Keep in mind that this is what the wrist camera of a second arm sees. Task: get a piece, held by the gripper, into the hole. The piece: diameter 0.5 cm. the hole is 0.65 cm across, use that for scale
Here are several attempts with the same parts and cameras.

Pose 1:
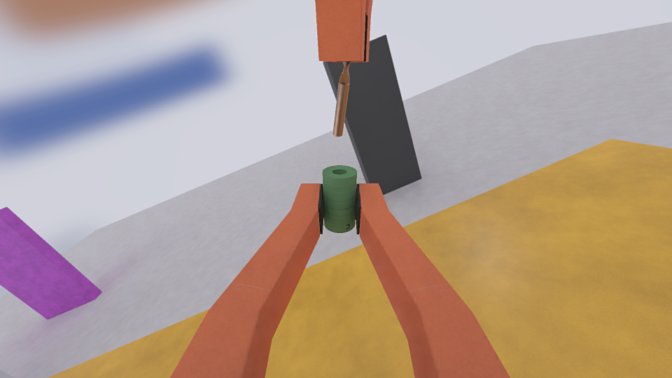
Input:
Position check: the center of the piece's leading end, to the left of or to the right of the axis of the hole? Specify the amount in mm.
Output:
Left, 1.0 mm
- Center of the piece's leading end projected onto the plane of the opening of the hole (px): [337, 155]
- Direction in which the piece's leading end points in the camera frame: [-0.12, 0.82, 0.56]

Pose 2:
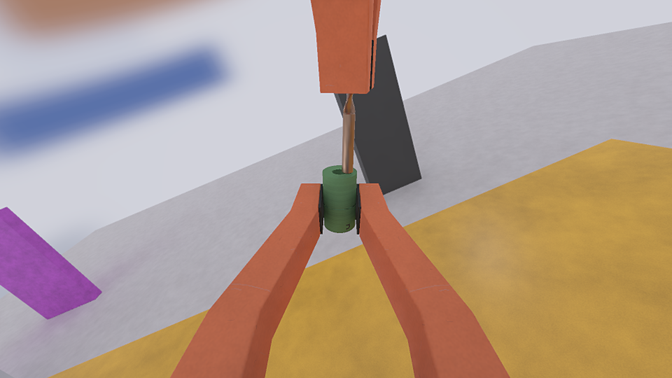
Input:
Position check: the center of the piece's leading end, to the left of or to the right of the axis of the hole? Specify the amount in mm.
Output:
Right, 3.4 mm
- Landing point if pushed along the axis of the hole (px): [347, 172]
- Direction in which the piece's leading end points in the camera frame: [-0.01, 0.92, 0.38]

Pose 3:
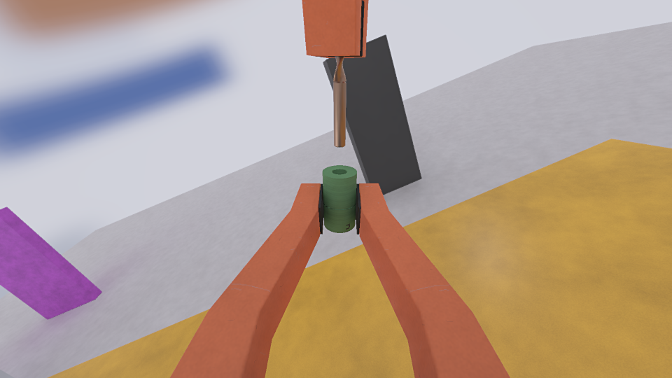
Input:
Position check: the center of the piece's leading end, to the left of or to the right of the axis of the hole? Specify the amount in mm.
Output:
0.0 mm
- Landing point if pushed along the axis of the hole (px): [339, 171]
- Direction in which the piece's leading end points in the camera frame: [0.00, 0.90, 0.44]

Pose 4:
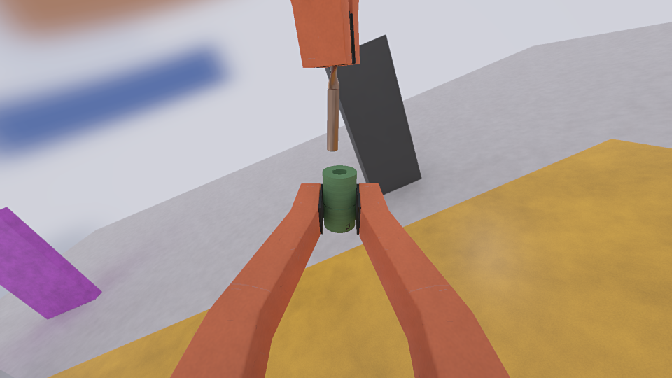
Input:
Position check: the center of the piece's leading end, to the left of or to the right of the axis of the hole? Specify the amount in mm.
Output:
Left, 3.2 mm
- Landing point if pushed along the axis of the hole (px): [332, 168]
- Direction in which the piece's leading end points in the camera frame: [-0.03, 0.93, 0.36]

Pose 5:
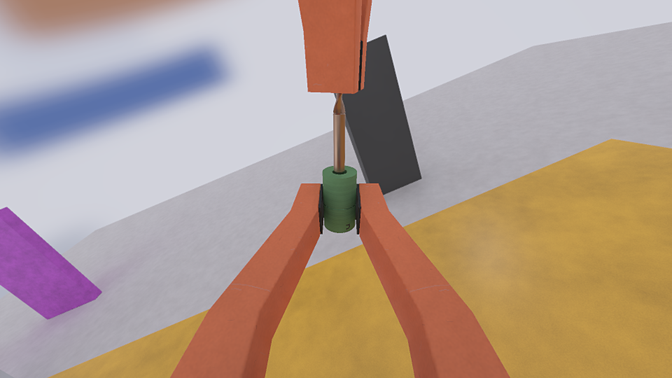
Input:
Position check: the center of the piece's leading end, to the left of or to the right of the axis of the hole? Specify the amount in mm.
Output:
Left, 0.2 mm
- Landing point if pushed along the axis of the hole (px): [339, 171]
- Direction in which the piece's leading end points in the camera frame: [0.00, 0.90, 0.44]

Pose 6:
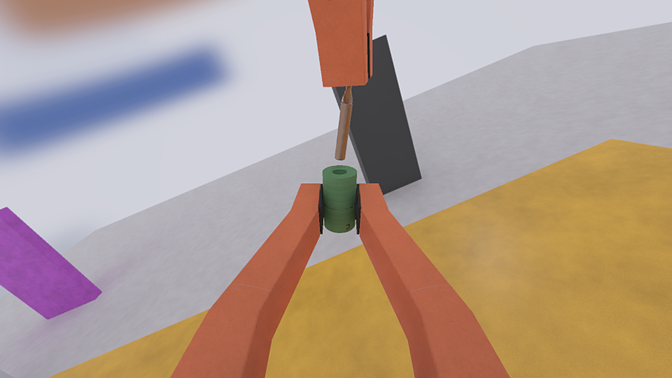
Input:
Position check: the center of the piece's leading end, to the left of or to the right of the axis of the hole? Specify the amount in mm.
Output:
0.0 mm
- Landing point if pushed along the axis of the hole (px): [339, 165]
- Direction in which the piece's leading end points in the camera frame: [-0.12, 0.93, 0.35]

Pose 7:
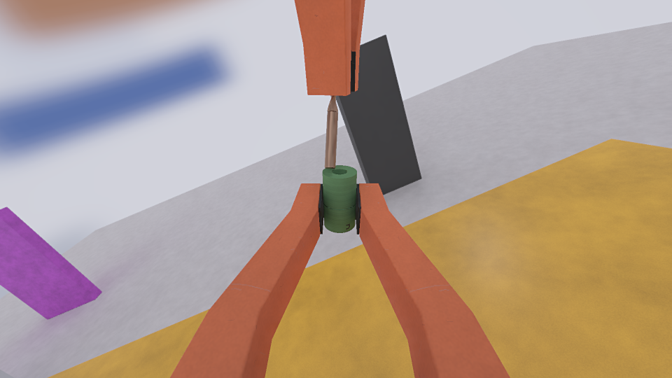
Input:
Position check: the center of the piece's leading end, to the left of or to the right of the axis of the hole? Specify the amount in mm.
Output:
Left, 4.3 mm
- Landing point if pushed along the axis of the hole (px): [329, 170]
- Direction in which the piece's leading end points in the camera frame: [-0.05, 1.00, 0.02]

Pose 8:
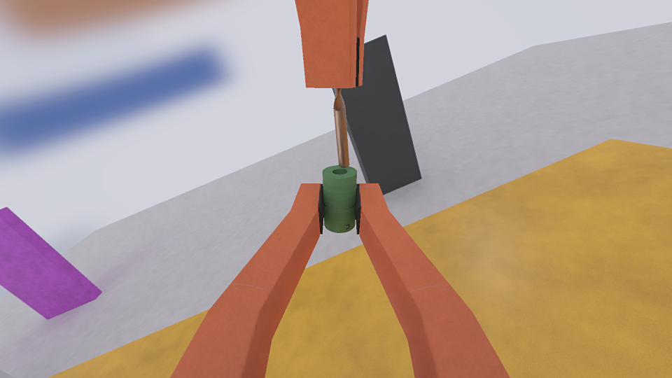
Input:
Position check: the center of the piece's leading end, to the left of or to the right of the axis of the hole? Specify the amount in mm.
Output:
Right, 2.0 mm
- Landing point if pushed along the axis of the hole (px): [344, 168]
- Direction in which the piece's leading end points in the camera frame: [0.09, 0.89, 0.44]
